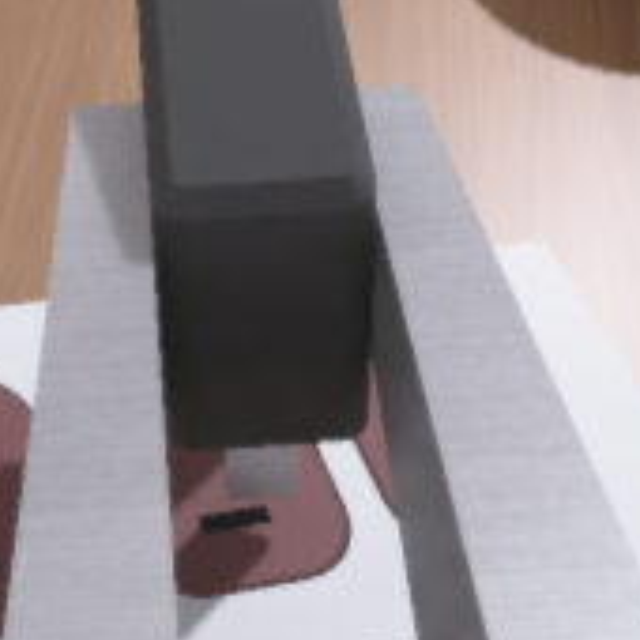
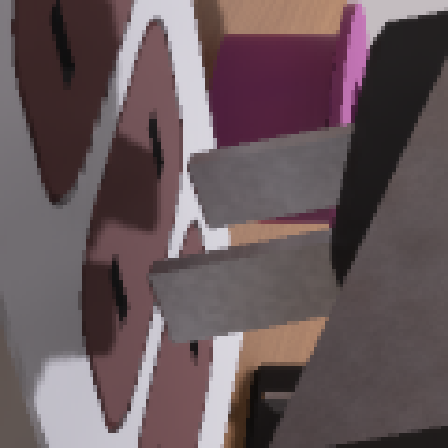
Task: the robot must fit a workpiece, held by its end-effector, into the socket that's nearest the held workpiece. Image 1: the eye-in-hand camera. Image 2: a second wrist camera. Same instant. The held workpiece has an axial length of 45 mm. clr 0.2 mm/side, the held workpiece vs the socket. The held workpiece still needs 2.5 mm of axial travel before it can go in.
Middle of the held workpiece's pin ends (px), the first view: [255, 435]
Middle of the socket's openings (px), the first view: [210, 461]
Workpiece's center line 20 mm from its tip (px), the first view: [252, 284]
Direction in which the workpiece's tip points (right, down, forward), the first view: [0.05, 0.82, 0.57]
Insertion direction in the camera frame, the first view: [-0.18, 0.82, 0.55]
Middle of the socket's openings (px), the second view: [138, 215]
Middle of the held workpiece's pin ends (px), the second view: [178, 245]
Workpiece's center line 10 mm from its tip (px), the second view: [306, 221]
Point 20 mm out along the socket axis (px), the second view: [407, 216]
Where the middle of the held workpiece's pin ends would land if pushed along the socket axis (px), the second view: [146, 245]
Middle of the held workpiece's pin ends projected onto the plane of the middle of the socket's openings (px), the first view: [250, 452]
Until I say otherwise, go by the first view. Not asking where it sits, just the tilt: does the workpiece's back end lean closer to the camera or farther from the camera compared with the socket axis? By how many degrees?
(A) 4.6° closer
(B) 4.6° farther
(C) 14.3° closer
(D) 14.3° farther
A
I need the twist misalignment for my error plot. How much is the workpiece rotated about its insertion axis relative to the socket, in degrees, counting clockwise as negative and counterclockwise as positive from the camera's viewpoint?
-15.7°
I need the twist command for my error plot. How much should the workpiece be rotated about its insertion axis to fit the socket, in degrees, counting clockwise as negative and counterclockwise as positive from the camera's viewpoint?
15.7°
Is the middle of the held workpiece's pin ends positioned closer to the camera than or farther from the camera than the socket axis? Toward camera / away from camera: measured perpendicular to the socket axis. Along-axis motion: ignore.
Farther
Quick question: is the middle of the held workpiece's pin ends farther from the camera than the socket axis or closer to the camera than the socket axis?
Farther
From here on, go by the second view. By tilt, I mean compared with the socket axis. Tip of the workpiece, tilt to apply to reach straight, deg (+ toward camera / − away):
8.5°
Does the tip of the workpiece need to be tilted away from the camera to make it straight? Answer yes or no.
no
